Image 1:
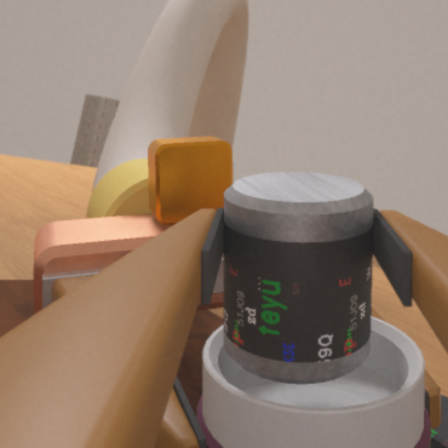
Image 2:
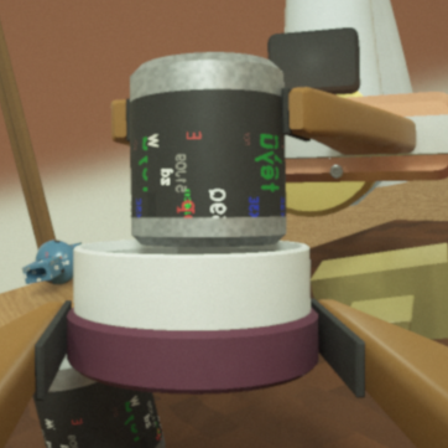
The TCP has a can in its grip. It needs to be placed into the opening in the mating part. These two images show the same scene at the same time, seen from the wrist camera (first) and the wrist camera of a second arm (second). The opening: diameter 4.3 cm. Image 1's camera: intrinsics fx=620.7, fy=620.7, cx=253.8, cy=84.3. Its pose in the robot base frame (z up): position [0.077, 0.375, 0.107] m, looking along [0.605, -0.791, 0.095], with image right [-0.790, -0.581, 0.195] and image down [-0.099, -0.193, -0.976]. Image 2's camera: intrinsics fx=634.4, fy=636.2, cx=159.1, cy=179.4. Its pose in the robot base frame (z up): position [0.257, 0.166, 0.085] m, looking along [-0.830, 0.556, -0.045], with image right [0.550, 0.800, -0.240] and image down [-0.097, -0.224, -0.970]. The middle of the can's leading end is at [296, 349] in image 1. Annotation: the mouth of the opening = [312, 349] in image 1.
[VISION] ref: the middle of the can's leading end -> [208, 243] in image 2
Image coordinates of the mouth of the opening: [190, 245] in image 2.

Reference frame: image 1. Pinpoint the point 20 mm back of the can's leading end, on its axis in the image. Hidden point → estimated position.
[297, 262]
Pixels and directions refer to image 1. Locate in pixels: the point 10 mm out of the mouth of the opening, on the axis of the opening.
[312, 306]
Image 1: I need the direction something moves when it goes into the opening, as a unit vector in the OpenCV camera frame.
[0.00, 1.00, 0.05]
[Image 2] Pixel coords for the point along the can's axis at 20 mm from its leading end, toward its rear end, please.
[206, 150]
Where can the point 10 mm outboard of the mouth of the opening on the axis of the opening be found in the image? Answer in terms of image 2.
[190, 198]
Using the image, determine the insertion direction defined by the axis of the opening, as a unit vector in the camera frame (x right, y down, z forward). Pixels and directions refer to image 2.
[0.01, 1.00, -0.03]
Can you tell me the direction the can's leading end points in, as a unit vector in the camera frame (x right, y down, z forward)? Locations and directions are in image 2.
[0.01, 1.00, -0.05]
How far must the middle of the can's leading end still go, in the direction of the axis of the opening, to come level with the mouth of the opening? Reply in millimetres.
0 mm
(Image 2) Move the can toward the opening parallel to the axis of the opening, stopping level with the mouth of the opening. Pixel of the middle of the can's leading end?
[208, 245]
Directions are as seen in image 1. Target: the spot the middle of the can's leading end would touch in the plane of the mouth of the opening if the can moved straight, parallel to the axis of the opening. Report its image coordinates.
[296, 350]
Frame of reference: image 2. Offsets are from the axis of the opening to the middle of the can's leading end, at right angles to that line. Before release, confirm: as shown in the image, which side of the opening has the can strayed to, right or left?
Right
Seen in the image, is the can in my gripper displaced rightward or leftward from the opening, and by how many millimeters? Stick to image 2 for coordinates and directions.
Rightward, 4 mm
